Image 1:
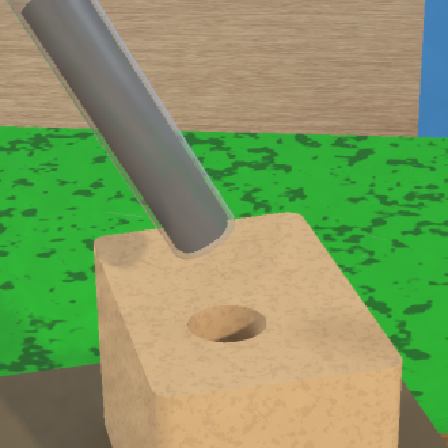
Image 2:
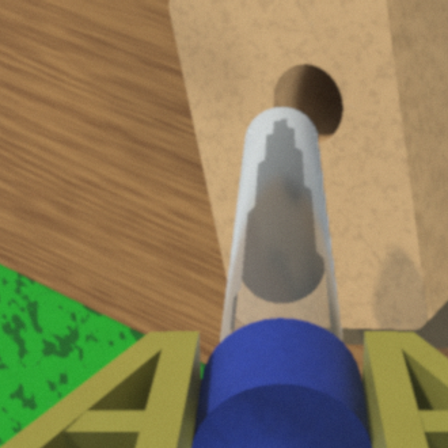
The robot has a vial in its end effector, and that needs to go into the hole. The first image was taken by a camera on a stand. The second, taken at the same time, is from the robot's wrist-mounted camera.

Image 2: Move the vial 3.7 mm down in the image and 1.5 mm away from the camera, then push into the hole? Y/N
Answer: No. That move goes the wrong way. Tilt the vial's rear end 14° up in the image and 26° away from the camera, pivoting on its tip. Shift the vial 3.7 mm up in the image and 1.5 mm away from the camera. Then slide it straight in.
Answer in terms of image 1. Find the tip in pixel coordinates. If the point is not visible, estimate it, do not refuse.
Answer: [206, 239]
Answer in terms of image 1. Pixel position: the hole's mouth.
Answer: [226, 323]
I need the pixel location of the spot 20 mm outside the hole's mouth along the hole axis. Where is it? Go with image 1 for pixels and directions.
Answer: [225, 216]
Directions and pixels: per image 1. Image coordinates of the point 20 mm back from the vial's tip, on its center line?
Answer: [144, 144]
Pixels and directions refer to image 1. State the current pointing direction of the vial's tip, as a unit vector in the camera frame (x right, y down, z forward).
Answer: [0.55, 0.74, 0.39]
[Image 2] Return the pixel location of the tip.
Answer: [281, 142]
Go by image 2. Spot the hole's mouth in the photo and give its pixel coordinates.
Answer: [307, 104]
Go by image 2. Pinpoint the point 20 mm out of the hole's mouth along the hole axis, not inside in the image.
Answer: [247, 132]
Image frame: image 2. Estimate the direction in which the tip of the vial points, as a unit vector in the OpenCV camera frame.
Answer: [0.00, -0.48, 0.88]
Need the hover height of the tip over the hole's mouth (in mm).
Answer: 14.7
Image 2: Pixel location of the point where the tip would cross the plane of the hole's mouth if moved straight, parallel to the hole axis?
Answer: [323, 121]
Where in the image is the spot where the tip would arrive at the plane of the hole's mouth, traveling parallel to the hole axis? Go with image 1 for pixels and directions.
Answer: [208, 317]
